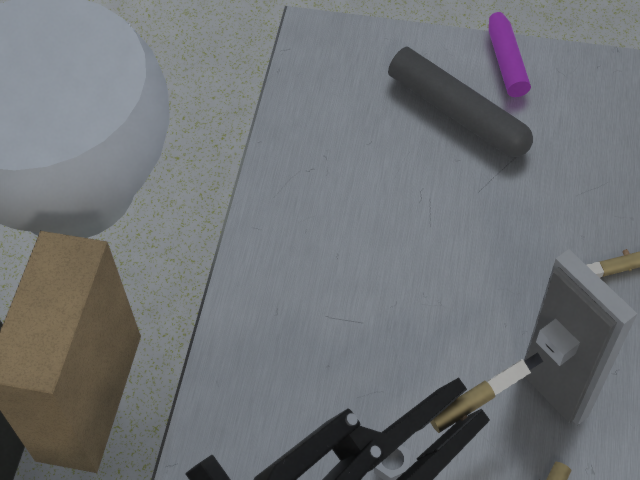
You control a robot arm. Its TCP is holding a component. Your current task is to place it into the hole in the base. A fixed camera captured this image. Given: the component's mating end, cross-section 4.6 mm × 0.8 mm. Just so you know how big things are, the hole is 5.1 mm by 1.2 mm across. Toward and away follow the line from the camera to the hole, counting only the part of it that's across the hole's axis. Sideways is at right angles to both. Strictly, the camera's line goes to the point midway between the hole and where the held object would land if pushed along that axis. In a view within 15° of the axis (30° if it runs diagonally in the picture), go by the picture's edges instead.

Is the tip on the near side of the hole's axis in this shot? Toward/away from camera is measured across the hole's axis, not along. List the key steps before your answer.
Tip at (540, 357), hole at (549, 348)
Gap along the axis ≈ 3.7 mm
Pushed straight in, it lands at (546, 352)
Its miss has a component of 4.8 px to the far side
Scale that way ≈ 0.97 px/mm
Offset = 4.8 / 0.97 = 4.9 mm
Answer: No
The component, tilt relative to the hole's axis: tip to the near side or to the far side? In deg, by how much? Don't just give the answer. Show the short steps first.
If it were straight, the component would be seen about 66° from end-on
It's seen about 67° from end-on
Its tail end leans 67 - 66 = 1° to the far side, so its tip points to the near side
Answer: Near side, 1 degree
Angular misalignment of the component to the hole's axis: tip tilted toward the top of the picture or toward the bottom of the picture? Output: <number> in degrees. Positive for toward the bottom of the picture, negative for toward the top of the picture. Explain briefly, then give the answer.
Tip at (540, 357)
50 mm back along its center line: (445, 416)
If it were straight, that would be at (451, 424)
The difference has a component of 9.7 px toward the top of the picture
At about 2.47 px/mm, that's 9.7 / 2.47 = 3.9 mm
Its tail end leans asin(3.9 / 50) = 4° that way, so its tip points toward the bottom of the picture
Answer: +4
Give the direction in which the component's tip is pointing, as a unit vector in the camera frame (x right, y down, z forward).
[0.84, -0.47, 0.28]
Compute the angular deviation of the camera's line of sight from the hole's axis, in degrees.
66 degrees
